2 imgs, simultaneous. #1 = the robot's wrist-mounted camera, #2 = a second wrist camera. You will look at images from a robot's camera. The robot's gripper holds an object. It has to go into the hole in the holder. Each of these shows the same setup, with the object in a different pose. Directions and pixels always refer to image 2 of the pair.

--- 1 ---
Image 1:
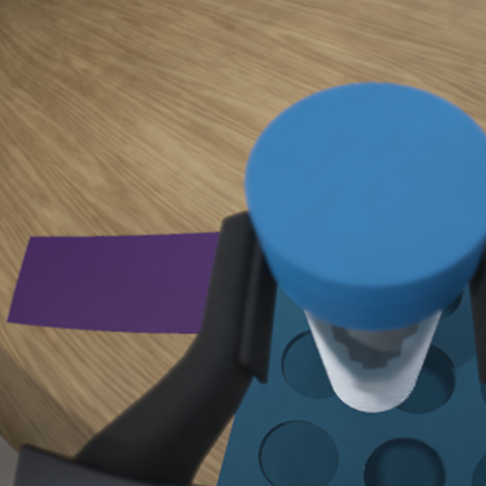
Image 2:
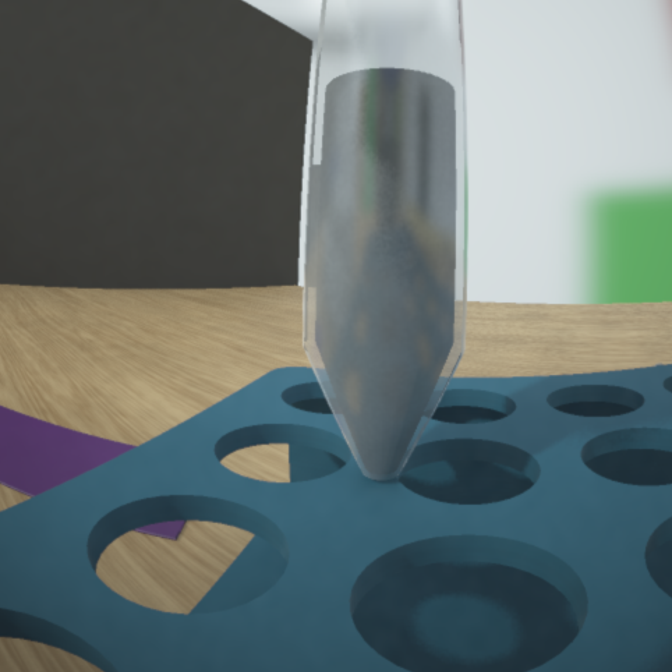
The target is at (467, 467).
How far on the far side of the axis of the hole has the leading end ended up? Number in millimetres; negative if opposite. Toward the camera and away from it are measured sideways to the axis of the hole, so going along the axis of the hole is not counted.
-4.7
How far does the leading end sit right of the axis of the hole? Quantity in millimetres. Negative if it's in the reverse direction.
-14.0
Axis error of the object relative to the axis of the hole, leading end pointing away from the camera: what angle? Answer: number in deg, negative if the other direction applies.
0
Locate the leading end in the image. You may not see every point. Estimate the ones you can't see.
(381, 471)
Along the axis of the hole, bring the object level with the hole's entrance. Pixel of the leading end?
(381, 477)

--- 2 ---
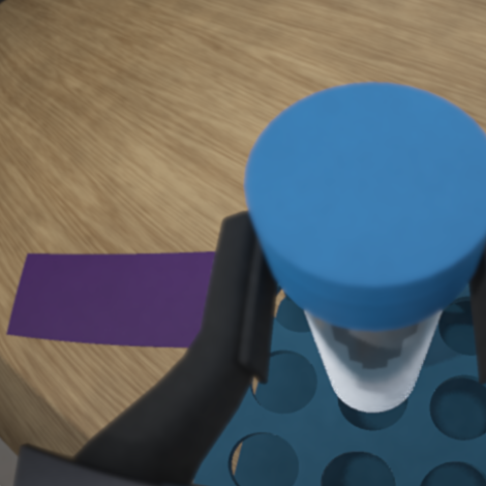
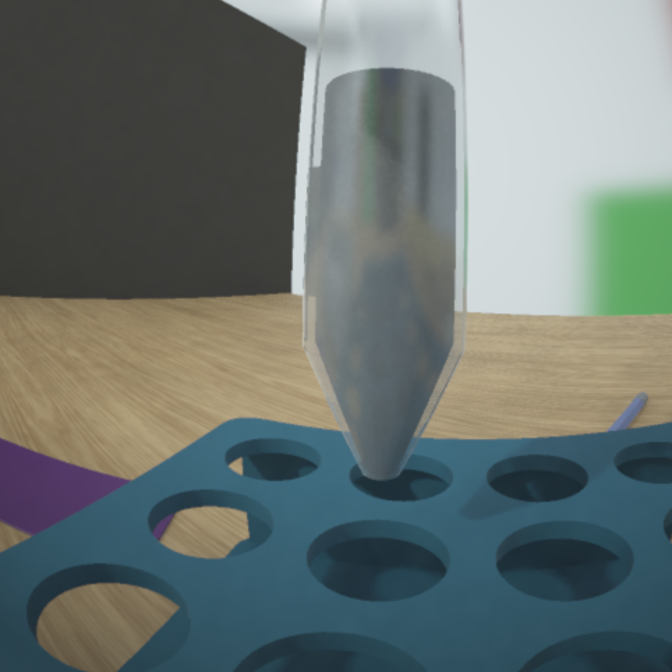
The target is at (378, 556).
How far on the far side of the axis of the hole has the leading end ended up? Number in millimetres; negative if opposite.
-0.2
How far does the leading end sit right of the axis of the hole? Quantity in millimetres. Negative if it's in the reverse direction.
+0.1
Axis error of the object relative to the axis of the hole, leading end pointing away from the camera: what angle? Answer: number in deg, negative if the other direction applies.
0
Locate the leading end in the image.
(381, 471)
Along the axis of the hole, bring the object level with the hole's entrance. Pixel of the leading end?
(379, 556)

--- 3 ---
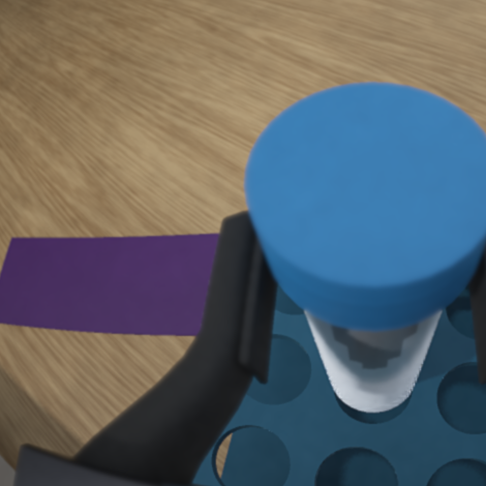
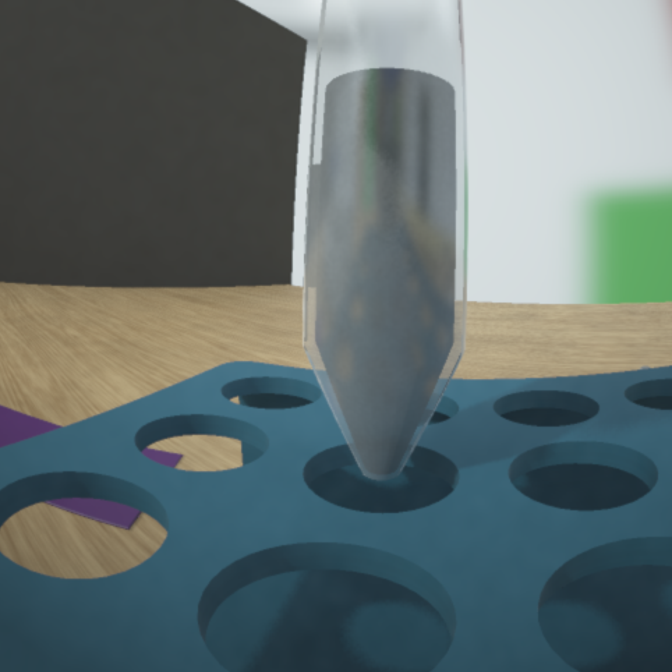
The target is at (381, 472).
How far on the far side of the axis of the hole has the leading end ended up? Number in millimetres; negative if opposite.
0.0
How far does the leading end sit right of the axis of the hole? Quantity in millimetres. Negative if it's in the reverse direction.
0.0
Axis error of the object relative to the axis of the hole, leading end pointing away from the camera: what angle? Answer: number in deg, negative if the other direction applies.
0
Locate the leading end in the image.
(381, 471)
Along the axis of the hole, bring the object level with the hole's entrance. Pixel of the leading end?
(381, 472)
